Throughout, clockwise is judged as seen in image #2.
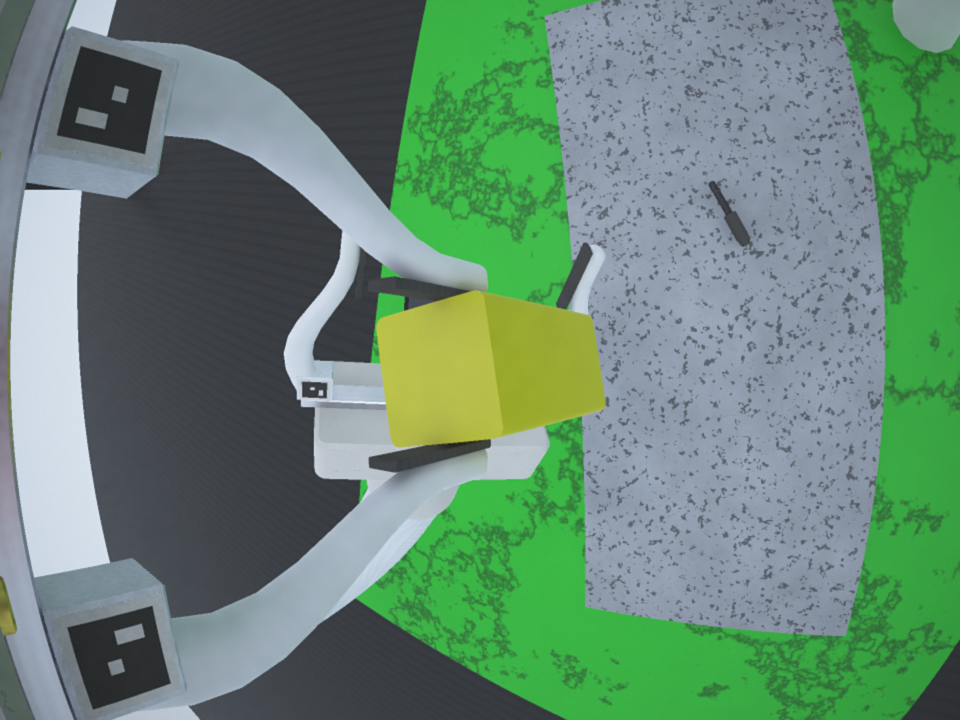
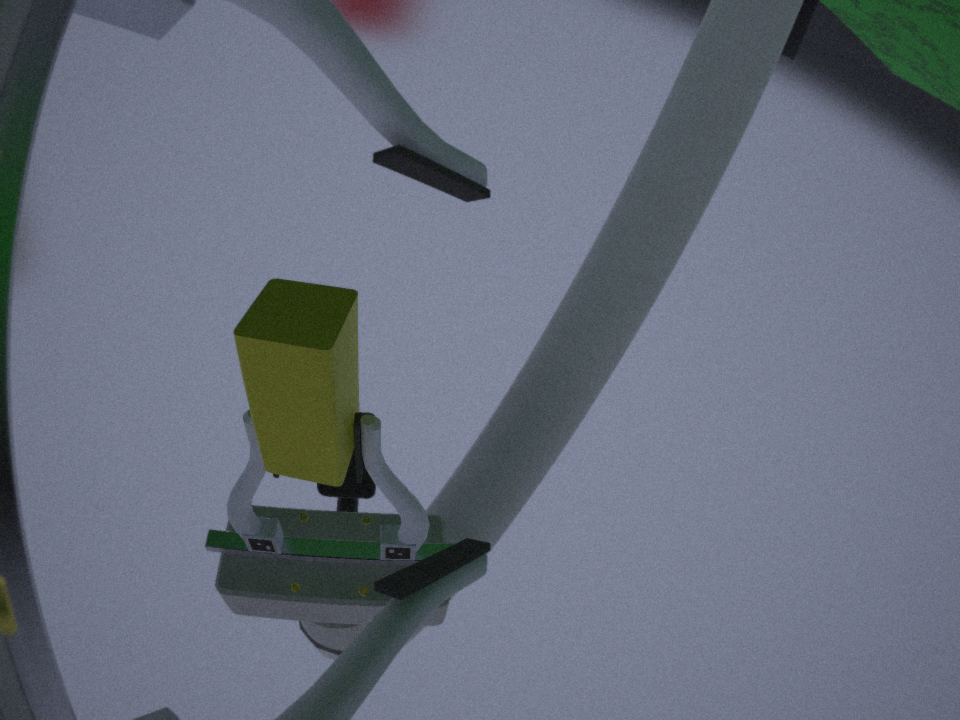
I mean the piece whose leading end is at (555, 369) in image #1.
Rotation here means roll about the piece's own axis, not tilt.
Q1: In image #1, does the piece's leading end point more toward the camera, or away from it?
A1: away

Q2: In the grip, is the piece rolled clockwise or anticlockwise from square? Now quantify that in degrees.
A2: clockwise, 10°
